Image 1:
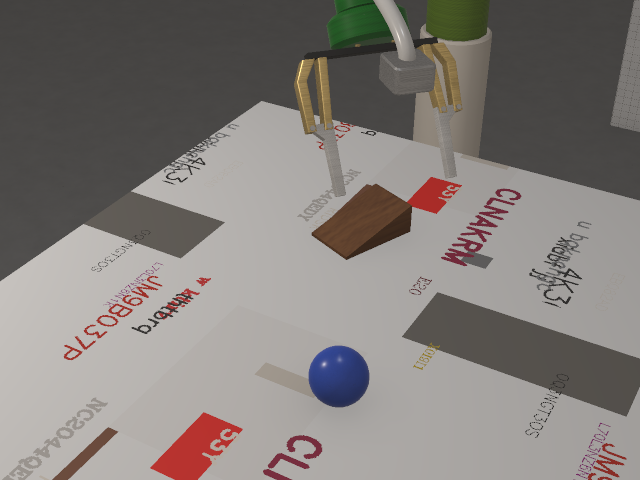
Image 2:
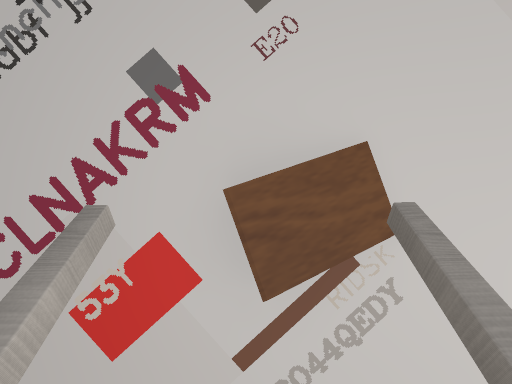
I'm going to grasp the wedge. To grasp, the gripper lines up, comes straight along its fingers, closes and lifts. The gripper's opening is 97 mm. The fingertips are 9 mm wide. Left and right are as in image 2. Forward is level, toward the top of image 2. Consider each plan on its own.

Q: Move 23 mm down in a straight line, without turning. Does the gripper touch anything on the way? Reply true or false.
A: false

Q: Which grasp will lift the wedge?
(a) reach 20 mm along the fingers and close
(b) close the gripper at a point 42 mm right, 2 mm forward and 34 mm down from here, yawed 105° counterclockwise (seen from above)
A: (b)

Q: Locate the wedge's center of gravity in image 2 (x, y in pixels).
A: [297, 219]

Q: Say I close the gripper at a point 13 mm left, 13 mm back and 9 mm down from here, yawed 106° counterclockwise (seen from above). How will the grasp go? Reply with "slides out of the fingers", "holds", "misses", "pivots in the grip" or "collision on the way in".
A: misses

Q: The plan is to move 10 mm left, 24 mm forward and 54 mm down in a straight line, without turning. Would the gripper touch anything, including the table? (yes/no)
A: yes

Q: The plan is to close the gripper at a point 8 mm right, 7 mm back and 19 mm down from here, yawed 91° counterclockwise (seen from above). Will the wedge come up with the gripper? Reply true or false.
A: false

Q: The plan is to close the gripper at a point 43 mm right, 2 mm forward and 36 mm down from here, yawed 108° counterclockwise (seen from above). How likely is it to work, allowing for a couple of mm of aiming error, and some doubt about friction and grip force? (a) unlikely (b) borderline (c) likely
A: c

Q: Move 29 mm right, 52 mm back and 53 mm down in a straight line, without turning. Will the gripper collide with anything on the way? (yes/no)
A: yes

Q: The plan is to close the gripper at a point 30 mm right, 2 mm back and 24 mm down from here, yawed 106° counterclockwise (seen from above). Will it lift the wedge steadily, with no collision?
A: No.
